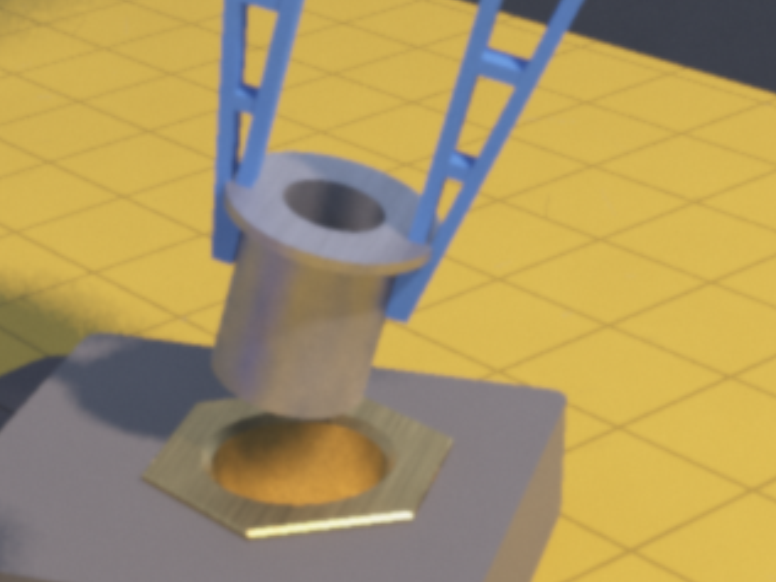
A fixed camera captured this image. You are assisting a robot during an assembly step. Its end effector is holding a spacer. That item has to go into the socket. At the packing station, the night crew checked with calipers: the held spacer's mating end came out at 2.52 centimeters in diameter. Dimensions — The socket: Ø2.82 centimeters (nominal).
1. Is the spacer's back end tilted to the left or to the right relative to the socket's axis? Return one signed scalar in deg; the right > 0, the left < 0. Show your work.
Lower end at [287, 373]
30 mm back along its center line: [332, 211]
If it were straight, that would be at [284, 200]
The difference has a component of 47.5 px to the right
At about 6.54 px/mm, that's 47.5 / 6.54 = 7.3 mm
Its back end leans asin(7.3 / 30) = 14° that way, so its lower end points to the left
Answer: 14
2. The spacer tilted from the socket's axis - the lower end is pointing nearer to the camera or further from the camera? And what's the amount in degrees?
5° further
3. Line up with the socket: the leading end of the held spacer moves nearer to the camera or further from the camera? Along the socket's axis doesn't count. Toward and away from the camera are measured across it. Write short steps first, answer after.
Lower end at [287, 373], socket at [298, 455]
Gap along the axis ≈ 10.7 mm
Pushed straight in, it lands at [288, 431]
Its miss has a component of 23.4 px further from the camera
Scale that way ≈ 2.97 px/mm
Offset = 23.4 / 2.97 = 7.9 mm
Answer: Nearer
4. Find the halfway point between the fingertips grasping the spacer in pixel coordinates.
[311, 284]
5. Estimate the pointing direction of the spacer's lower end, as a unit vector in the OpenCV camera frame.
[-0.18, 0.82, 0.55]
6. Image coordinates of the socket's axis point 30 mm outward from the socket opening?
[296, 283]
